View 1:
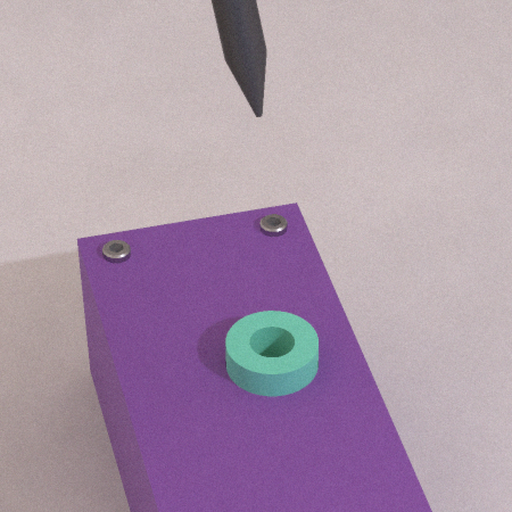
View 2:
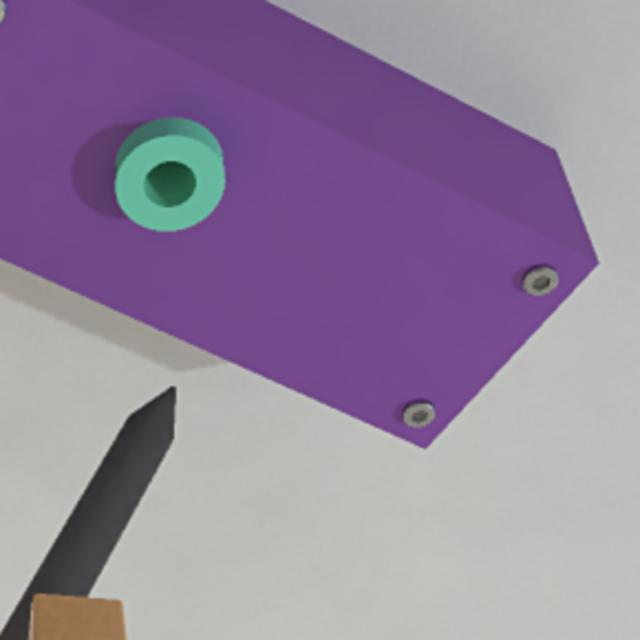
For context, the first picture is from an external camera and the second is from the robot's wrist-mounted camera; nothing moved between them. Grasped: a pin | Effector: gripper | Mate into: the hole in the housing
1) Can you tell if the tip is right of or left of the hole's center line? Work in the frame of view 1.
Left
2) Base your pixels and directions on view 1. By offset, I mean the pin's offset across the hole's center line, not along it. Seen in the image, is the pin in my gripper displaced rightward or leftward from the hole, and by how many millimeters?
Leftward, 1.7 mm
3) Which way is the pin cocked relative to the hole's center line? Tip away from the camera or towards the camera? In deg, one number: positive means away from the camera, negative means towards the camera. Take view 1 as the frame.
-17
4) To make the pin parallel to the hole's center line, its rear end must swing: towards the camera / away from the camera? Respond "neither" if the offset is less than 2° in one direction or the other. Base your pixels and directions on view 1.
Towards
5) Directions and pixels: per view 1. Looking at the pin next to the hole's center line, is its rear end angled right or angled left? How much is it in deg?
Left, 12°
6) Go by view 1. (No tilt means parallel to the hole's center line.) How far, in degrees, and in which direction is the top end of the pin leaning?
12° to the left
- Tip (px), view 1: (259, 116)
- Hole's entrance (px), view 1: (272, 342)
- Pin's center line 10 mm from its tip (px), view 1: (243, 44)
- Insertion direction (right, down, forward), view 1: [-0.03, 0.70, 0.72]
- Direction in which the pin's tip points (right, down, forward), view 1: [0.18, 0.85, 0.49]
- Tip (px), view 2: (173, 389)
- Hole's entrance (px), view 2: (169, 184)
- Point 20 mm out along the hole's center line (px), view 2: (175, 270)
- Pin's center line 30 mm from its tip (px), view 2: (82, 549)
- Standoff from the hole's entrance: 41.6 mm
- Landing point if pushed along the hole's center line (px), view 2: (161, 194)
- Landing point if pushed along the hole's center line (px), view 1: (260, 343)
